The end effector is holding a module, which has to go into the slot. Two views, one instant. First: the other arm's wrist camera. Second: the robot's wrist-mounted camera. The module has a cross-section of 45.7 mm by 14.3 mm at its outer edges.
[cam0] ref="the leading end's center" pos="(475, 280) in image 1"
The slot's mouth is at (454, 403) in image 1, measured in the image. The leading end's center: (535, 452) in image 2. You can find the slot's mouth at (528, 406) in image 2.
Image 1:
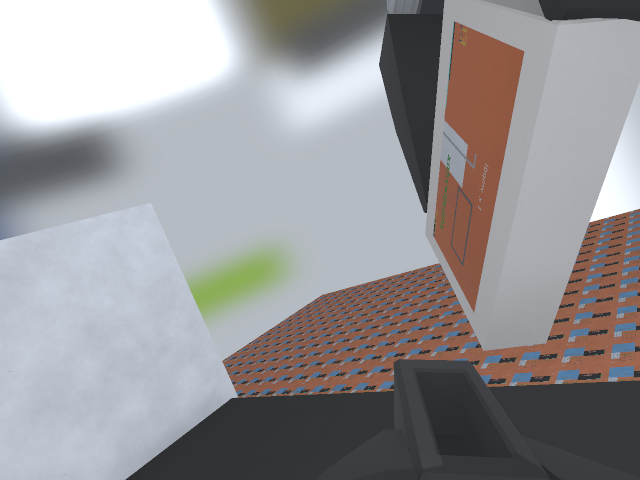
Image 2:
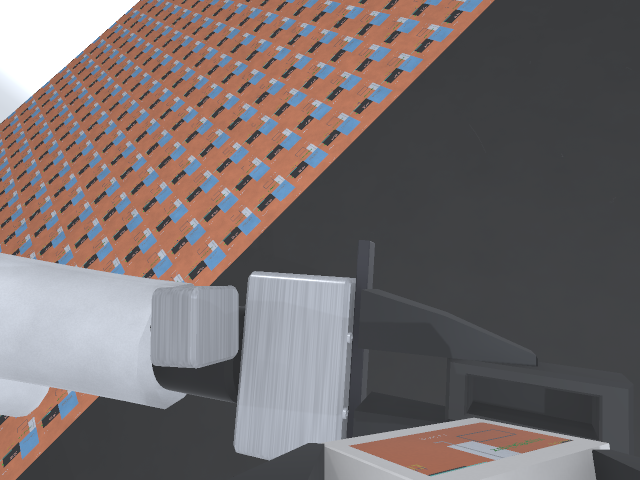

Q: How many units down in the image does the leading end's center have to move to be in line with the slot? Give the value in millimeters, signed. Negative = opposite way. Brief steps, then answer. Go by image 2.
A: Leading end at (535, 452), slot at (528, 406)
Gap along the axis ≈ 33.1 mm
Pushed straight in, it lands at (535, 423)
Its miss has a component of 16.3 px down in the image
Scale that way ≈ 2.68 px/mm
Offset = 16.3 / 2.68 = 6.1 mm
Answer: -6.1
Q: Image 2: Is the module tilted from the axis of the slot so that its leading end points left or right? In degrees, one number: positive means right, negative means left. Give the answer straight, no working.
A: 32
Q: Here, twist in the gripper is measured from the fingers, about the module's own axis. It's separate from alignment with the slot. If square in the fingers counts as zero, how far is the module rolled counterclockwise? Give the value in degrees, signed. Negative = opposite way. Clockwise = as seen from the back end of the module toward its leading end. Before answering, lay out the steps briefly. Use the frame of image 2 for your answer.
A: Across its leading end, its midline runs from (532, 428) to (538, 477)
Square in the fingers, that would run from (533, 428) to (538, 477)
So it's rolled about 1° counterclockwise
Answer: 1
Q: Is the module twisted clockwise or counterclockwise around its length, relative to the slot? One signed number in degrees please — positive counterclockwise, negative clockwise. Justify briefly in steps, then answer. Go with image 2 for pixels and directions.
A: Across its leading end, its midline runs from (532, 428) to (538, 477)
Matched to the slot, that would run from (536, 429) to (535, 476)
So it's rolled about 9° counterclockwise
Answer: 9
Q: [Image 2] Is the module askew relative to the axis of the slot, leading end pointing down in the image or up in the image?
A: Down
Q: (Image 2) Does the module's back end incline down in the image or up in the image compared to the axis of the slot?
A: Up
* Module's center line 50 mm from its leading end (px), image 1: (509, 94)
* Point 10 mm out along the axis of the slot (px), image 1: (454, 366)
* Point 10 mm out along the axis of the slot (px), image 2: (528, 412)
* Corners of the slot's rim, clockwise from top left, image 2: (467, 375), (599, 397), (599, 441), (466, 413)
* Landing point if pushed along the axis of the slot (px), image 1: (474, 400)
